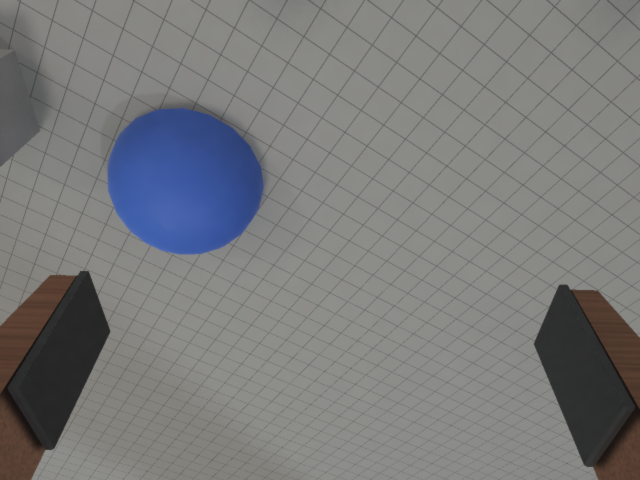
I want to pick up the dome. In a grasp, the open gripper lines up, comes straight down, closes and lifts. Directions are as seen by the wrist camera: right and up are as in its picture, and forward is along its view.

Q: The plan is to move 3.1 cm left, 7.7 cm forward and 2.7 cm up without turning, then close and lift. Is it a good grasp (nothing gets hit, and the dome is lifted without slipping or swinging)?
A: No.
